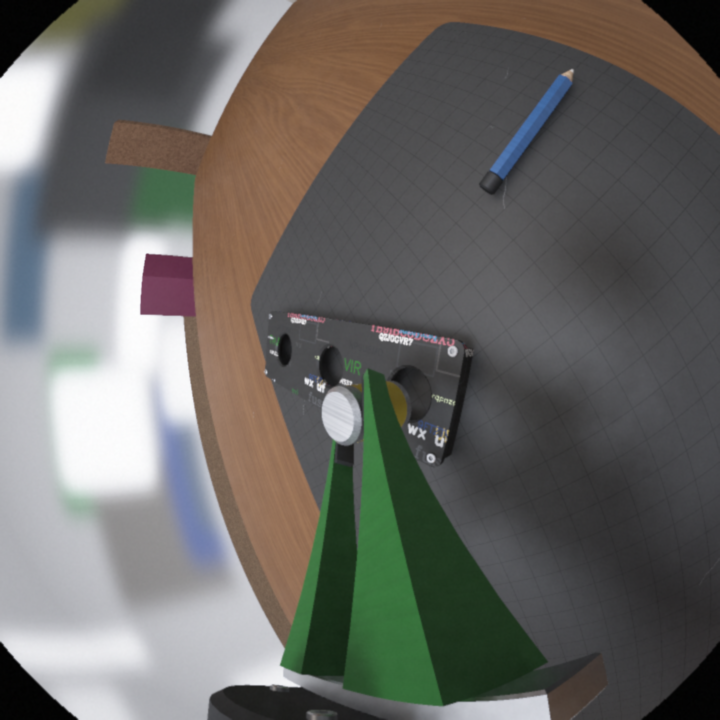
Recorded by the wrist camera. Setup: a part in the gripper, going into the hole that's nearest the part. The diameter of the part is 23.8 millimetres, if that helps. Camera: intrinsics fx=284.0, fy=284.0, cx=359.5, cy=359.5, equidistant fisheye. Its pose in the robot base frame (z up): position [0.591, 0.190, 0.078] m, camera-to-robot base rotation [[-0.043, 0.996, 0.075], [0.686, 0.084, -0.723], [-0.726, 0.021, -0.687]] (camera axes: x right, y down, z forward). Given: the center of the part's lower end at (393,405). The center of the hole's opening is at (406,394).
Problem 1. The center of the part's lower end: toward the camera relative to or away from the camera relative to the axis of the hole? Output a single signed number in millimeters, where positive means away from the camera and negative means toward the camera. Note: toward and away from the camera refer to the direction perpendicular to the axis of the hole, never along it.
-6.7
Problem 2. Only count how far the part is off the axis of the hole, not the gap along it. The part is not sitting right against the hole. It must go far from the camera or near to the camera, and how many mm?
Far from the camera, by 6.7 mm.
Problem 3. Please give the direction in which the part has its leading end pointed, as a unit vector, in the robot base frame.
[0.00, 0.00, -1.00]
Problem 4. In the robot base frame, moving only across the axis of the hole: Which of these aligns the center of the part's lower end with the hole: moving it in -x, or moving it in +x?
-x
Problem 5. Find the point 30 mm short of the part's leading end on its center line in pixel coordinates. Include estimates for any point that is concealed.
(345,415)
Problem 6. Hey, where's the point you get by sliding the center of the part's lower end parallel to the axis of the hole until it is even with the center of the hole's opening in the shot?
(418,399)
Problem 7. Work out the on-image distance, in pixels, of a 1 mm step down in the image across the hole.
1.8
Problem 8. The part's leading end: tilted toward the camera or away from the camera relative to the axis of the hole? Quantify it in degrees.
0°
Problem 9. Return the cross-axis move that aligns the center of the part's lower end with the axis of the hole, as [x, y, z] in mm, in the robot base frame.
[-1.8, -7.7, 0.0]
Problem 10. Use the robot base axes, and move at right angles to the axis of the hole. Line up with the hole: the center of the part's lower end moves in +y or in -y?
-y
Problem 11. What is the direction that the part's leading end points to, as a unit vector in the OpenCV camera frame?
[0.73, -0.02, 0.69]
